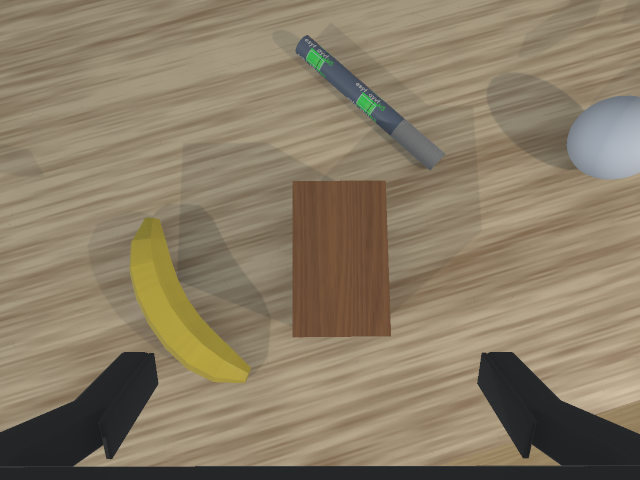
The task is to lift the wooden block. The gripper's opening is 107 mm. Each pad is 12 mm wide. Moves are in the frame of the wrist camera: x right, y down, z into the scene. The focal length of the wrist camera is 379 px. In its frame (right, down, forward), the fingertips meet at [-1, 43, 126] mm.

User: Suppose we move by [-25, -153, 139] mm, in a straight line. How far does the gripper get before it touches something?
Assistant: All the way
